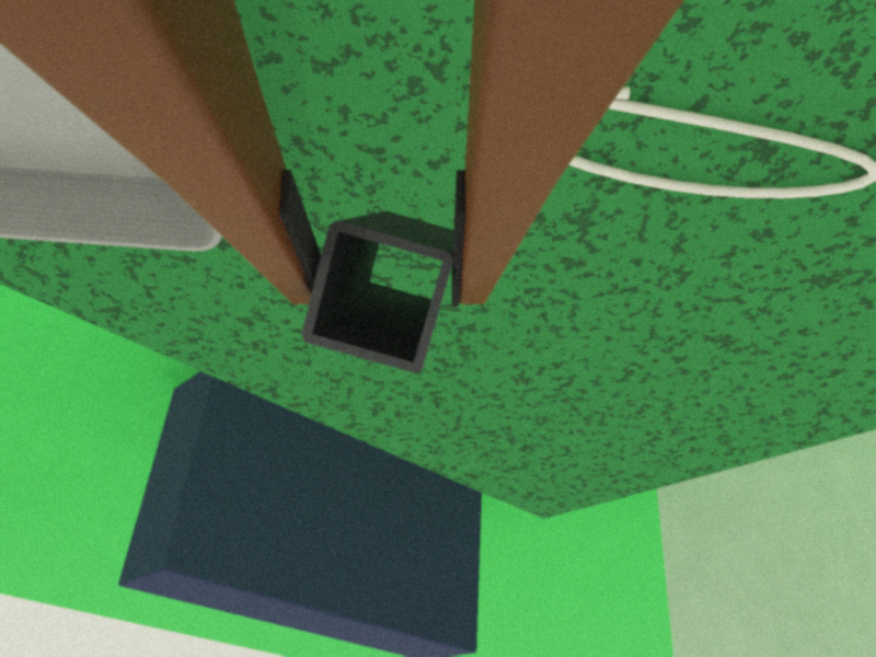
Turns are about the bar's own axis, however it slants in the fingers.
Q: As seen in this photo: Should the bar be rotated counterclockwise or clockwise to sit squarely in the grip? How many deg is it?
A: 16° counterclockwise
